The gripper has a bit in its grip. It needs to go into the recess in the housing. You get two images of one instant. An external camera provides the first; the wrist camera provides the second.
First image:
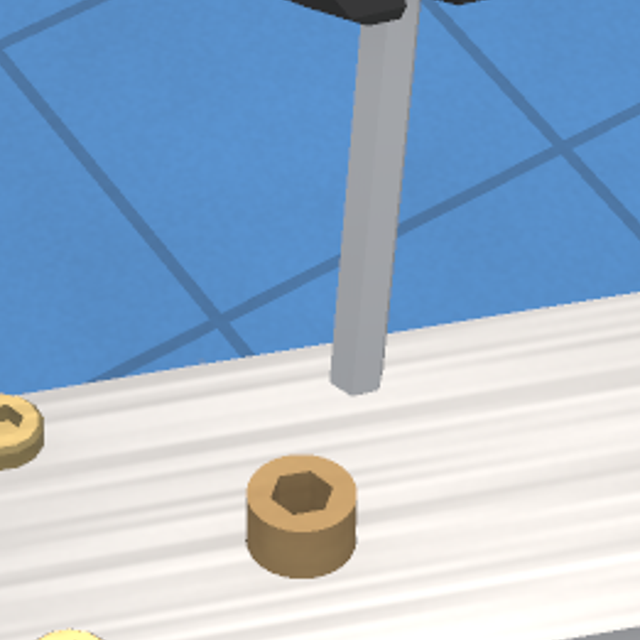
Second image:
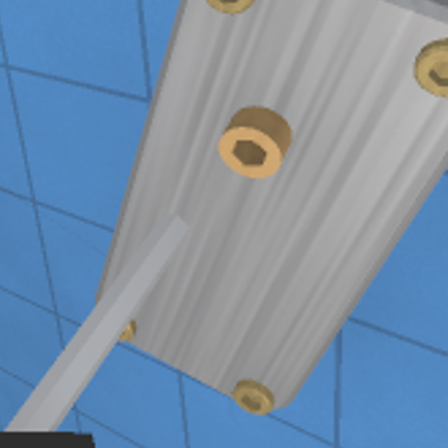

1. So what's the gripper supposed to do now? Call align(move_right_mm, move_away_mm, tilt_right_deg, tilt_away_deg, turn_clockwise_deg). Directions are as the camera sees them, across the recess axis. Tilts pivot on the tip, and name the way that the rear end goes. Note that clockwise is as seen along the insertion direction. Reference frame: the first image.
align(-3.5, 2.7, -3, 4, 6)
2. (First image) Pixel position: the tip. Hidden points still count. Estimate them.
[356, 378]
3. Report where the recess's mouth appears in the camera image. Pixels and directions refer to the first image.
[301, 492]
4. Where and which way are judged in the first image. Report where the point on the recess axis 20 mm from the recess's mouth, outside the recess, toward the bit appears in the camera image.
[305, 276]
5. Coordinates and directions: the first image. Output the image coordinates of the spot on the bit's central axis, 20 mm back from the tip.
[376, 159]
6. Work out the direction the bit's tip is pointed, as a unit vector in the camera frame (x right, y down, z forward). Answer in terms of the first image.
[-0.02, 0.67, 0.74]
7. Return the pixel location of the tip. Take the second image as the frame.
[176, 225]
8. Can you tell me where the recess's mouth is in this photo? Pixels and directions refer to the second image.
[249, 153]
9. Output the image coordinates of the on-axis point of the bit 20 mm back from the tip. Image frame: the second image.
[87, 350]
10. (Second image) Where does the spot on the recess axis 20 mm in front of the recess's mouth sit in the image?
[190, 264]
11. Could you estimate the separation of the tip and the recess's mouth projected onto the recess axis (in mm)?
14
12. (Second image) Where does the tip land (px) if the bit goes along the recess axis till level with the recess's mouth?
[216, 155]
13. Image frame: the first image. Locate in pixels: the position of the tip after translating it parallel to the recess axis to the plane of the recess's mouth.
[351, 522]
